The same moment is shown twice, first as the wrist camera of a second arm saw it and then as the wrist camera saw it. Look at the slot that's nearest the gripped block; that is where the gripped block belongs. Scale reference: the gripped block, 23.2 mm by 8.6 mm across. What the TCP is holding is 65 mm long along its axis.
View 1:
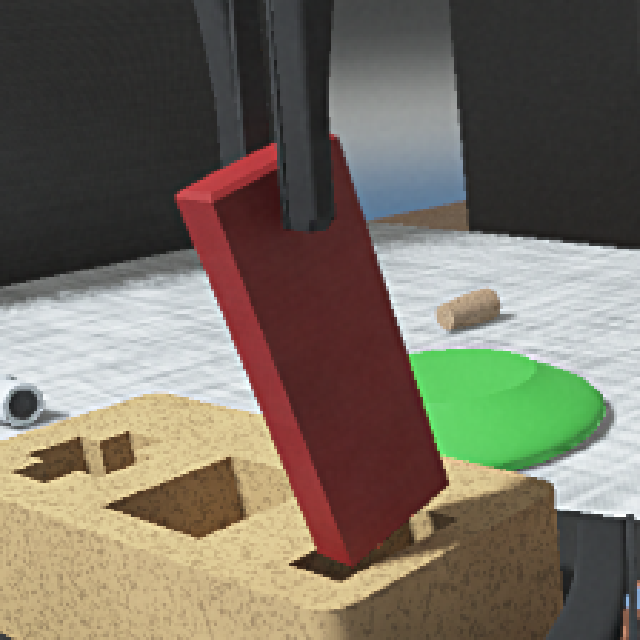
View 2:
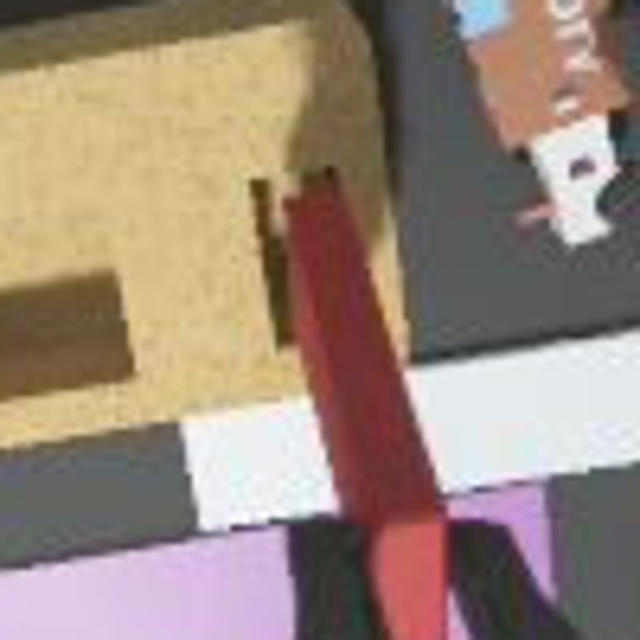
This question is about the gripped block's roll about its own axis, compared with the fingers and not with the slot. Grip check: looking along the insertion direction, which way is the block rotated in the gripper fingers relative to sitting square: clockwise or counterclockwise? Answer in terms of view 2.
Counterclockwise

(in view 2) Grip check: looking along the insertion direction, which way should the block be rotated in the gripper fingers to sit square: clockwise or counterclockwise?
Clockwise

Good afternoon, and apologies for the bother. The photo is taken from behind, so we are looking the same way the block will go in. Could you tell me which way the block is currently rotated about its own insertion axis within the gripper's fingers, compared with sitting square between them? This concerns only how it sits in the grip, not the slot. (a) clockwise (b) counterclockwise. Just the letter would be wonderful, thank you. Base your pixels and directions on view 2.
b

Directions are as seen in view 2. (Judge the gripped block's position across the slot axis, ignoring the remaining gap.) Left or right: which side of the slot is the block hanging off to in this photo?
right

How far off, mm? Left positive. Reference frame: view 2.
-1.6 mm

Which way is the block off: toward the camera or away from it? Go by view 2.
Toward the camera, 1.4 mm.

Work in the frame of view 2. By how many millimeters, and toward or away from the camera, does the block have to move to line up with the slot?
1.4 mm away from the camera.

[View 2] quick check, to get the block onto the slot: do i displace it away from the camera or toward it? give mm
away from the camera, 1.4 mm

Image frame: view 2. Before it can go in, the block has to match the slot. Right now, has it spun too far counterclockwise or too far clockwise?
clockwise

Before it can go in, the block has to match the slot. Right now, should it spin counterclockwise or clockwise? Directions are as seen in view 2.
counterclockwise

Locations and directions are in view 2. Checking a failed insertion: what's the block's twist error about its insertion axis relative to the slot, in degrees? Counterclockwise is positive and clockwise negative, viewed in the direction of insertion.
-2.5°

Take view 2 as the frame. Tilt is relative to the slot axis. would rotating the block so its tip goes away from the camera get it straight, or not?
yes

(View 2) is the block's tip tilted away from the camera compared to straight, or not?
no
